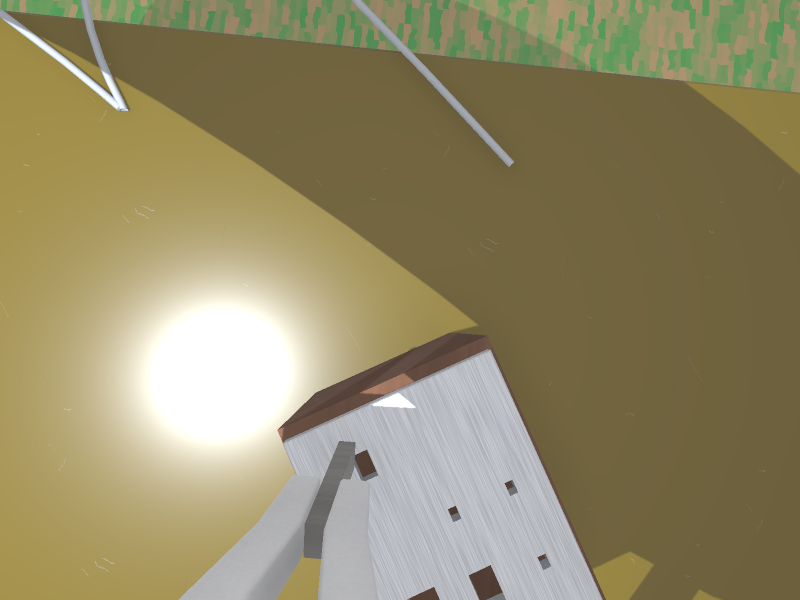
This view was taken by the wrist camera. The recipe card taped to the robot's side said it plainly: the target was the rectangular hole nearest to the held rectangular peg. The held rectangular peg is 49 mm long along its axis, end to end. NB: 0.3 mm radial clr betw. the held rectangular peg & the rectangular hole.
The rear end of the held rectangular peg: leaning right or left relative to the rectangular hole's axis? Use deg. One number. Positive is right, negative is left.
-5

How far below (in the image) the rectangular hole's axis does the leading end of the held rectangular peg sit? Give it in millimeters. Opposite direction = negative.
-4.7

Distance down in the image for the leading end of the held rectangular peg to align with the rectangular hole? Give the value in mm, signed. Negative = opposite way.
4.7

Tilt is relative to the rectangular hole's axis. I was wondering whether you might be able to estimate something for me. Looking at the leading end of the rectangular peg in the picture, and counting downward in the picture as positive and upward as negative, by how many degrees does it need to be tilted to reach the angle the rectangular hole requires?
+11°

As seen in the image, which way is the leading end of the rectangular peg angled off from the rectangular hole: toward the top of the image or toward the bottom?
top

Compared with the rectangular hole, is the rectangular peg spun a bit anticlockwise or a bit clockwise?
clockwise

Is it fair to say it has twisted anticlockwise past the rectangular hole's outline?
No
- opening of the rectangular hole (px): [364, 466]
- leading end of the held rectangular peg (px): [346, 454]
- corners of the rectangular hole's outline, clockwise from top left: [350, 456], [366, 449], [378, 475], [362, 482]
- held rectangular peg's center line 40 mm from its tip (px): [322, 521]
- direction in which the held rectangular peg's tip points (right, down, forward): [0.06, -0.15, 0.99]
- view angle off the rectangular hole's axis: 13 degrees

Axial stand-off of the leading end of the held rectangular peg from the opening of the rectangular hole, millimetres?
Unclear when looking along the axis: probably 0 to 11 mm. A side view would settle it.
